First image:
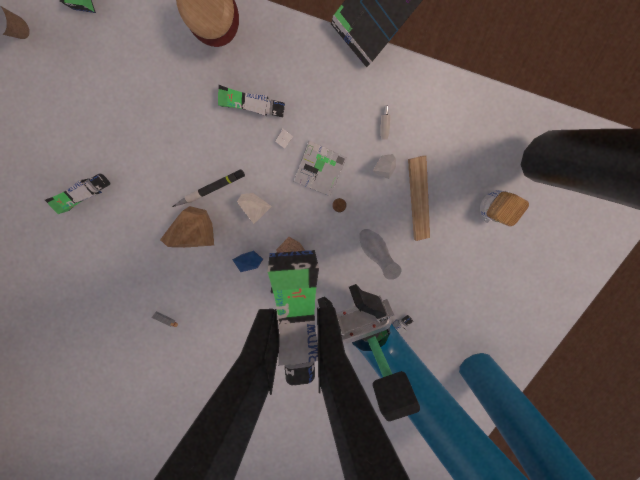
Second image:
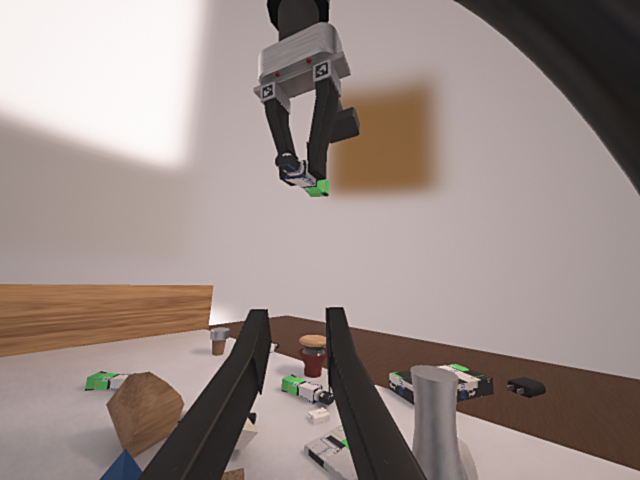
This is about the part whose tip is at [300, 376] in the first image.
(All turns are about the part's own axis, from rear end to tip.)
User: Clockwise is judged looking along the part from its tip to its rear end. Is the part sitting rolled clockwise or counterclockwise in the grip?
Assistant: Clockwise

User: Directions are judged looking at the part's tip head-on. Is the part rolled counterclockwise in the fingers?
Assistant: No

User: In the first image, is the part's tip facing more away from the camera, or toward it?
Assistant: Away

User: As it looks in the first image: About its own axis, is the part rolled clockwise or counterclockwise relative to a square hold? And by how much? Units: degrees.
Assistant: 6° counterclockwise

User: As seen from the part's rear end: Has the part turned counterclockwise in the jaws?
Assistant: Yes
